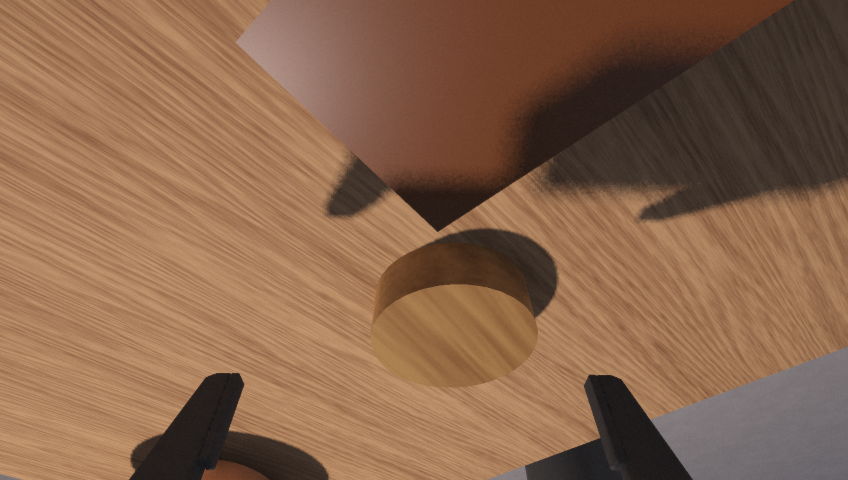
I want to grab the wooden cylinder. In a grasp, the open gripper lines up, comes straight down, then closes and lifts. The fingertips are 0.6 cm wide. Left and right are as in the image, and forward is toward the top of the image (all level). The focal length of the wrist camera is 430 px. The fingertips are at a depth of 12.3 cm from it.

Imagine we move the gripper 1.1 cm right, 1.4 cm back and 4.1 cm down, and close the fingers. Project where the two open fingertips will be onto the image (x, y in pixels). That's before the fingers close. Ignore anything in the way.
[317, 303] and [575, 305]

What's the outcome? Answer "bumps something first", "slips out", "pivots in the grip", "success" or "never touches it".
success
